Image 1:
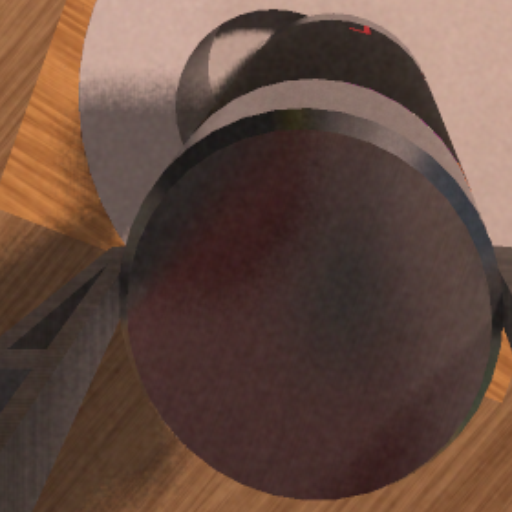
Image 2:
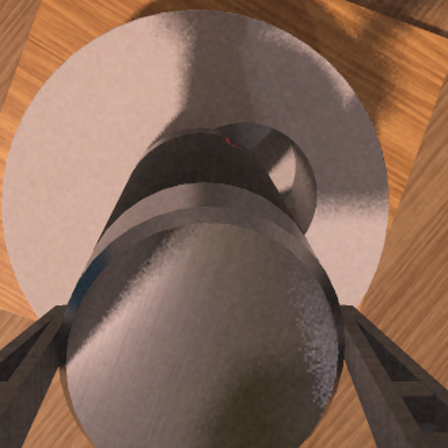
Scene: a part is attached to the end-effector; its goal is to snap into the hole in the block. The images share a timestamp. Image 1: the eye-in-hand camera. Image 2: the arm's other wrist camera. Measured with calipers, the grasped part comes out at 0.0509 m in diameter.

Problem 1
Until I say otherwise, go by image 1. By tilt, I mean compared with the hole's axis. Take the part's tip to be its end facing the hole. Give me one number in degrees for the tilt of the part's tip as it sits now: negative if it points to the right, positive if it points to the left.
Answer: -2°
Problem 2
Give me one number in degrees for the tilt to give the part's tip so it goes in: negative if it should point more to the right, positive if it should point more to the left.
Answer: +2°
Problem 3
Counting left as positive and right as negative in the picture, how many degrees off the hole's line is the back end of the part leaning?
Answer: 2°
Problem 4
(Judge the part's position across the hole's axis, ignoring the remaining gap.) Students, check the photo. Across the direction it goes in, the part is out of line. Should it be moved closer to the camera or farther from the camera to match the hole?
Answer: Farther
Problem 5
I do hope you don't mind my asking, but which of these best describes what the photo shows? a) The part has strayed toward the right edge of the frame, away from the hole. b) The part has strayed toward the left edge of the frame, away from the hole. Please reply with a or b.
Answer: a
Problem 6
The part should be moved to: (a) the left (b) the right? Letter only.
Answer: a
